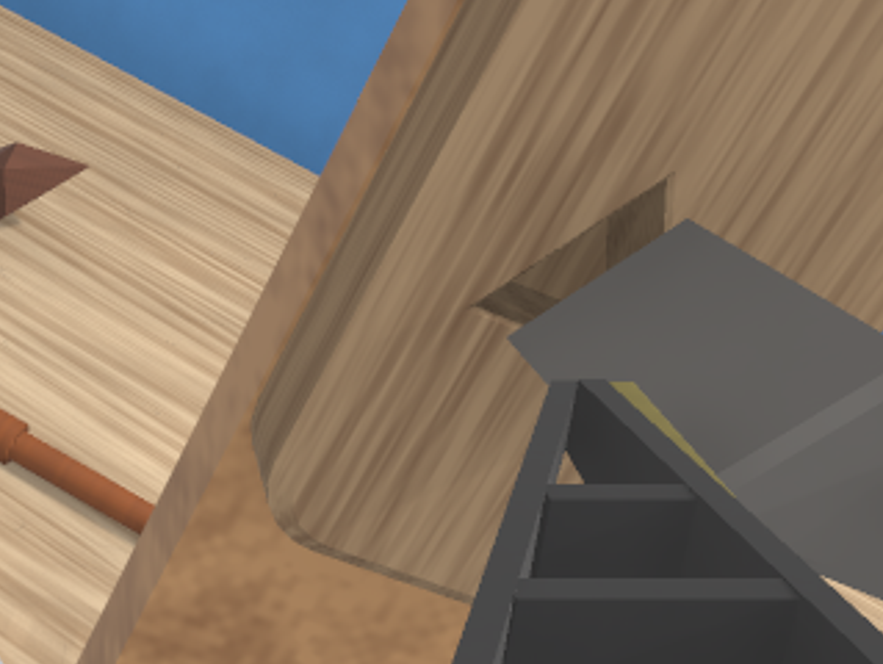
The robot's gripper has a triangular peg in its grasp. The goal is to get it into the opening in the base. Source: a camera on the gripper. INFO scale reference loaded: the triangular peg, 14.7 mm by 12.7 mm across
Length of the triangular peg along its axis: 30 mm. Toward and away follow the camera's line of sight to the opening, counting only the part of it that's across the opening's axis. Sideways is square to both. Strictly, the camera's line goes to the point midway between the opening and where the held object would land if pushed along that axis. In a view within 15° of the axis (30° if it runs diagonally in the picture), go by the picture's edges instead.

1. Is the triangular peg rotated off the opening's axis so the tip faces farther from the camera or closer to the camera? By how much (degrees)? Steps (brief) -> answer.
If it were straight, the triangular peg would be seen about 32° from end-on
It's seen about 27° from end-on
Its rear end leans 32 - 27 = 5° closer to the camera, so its tip points farther from the camera
So: 5° farther
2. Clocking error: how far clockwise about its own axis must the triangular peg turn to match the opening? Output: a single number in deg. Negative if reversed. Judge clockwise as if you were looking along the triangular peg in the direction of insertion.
-1
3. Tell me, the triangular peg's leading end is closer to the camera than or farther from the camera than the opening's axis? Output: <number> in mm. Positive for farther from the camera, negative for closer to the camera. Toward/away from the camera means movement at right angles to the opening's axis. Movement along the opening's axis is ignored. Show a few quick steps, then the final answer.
Tip at (620, 320), opening at (600, 291)
Gap along the axis ≈ 1.1 mm
Pushed straight in, it lands at (615, 314)
Its miss has a component of 27.3 px farther from the camera
Scale that way ≈ 11.9 px/mm
Offset = 27.3 / 11.9 = 2.3 mm
So: +2.3
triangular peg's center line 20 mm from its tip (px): (741, 424)
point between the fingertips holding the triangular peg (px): (732, 414)
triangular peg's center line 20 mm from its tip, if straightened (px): (742, 453)
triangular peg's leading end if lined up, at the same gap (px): (605, 296)
